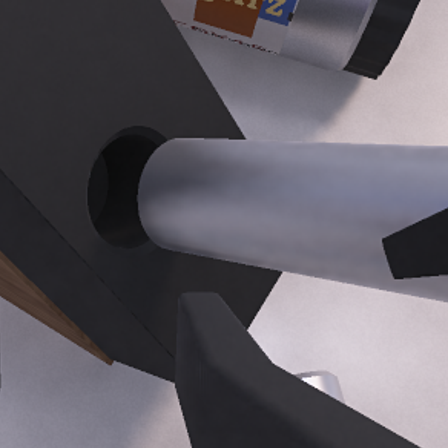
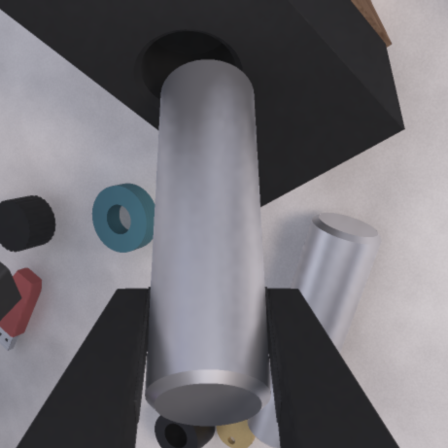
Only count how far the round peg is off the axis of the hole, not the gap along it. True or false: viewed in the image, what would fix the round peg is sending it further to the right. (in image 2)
False

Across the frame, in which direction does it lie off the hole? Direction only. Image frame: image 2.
right
